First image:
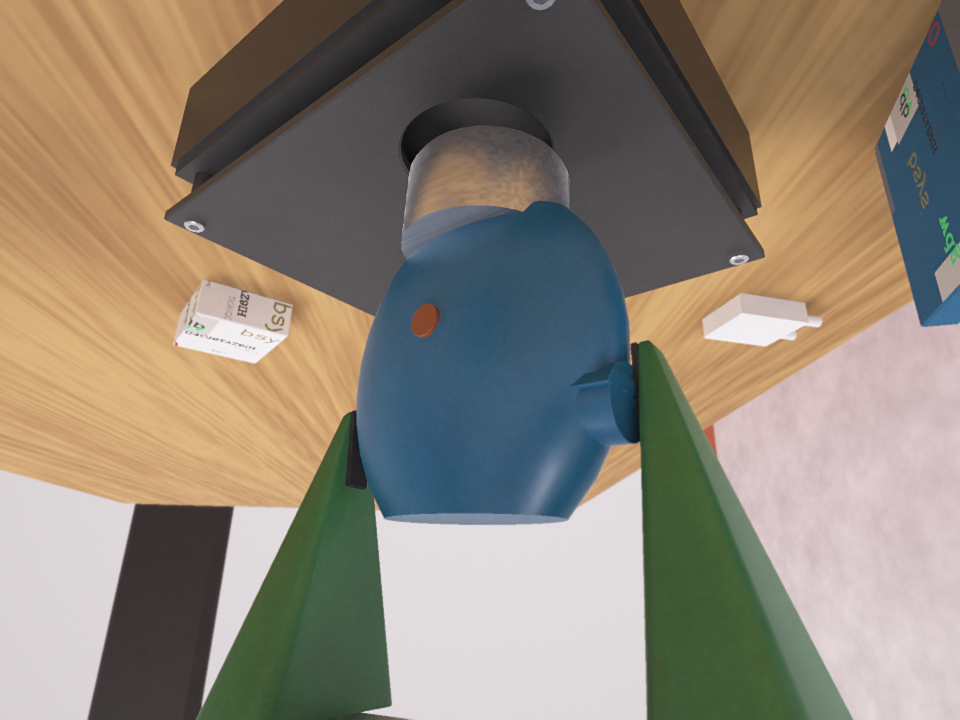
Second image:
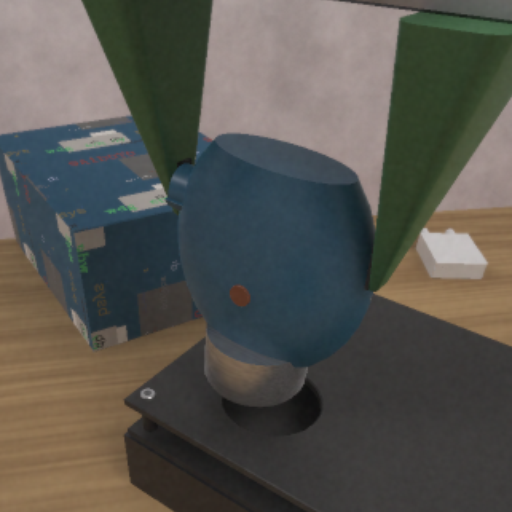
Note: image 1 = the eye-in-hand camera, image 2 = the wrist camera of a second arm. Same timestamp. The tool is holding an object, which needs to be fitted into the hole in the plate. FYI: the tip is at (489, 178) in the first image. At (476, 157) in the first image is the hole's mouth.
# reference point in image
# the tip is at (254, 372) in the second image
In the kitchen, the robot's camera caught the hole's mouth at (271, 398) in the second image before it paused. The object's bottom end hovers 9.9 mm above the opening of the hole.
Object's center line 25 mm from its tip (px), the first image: (482, 290)
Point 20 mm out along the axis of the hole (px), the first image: (474, 237)
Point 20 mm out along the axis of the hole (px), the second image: (277, 350)
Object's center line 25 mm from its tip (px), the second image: (263, 307)
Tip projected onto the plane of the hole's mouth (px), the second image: (252, 395)
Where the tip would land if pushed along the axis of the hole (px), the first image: (490, 139)
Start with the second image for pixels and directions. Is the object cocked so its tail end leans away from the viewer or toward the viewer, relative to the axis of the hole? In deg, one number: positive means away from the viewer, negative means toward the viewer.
-1
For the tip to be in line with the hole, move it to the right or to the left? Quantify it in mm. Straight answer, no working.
6.4 mm right
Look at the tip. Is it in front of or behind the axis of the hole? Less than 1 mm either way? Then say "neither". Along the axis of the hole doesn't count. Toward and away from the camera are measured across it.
neither
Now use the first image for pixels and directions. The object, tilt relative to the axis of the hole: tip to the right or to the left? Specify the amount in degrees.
2° right
